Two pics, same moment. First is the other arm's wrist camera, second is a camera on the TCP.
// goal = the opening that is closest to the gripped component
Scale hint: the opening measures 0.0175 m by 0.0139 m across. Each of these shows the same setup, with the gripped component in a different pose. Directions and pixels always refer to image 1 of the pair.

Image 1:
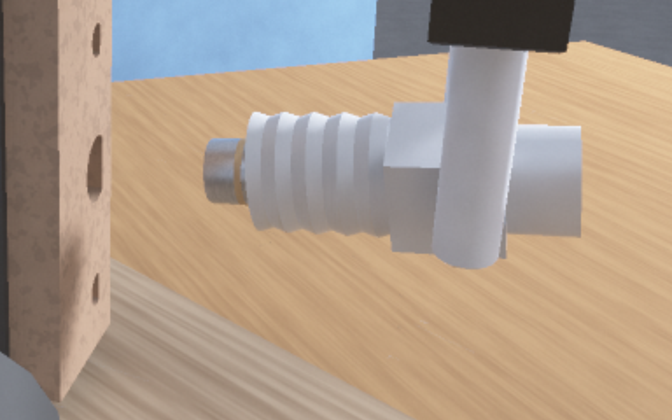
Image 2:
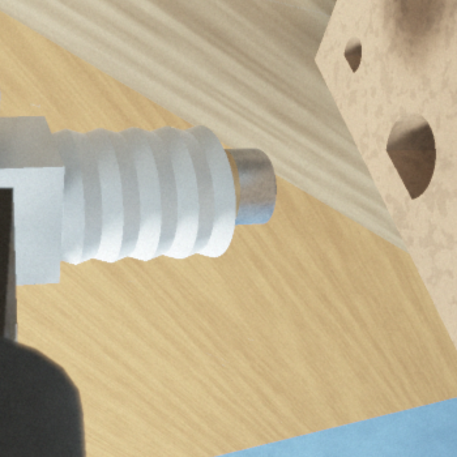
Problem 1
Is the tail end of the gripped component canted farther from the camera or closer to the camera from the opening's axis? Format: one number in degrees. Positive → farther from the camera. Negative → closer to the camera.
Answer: -6

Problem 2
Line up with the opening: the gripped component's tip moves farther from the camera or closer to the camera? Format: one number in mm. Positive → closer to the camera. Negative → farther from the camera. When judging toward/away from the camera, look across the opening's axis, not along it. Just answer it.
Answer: 9.0

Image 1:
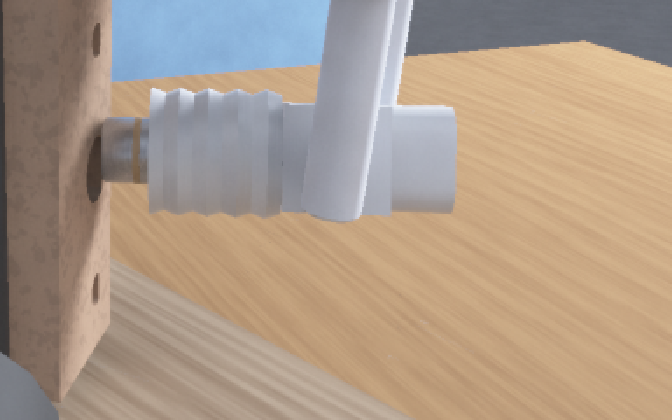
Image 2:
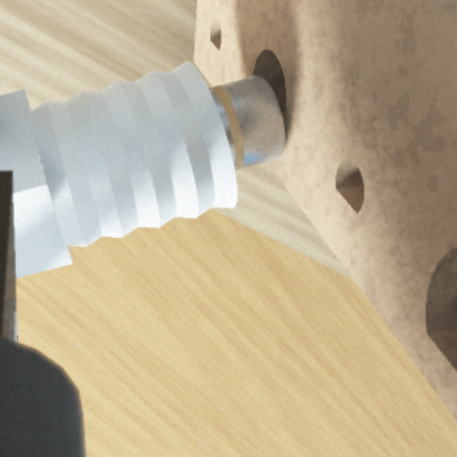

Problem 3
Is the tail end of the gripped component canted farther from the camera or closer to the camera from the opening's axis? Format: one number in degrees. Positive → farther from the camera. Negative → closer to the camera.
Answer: 9

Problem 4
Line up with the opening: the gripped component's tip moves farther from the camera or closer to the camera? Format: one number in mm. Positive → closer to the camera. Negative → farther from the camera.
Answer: 0.7
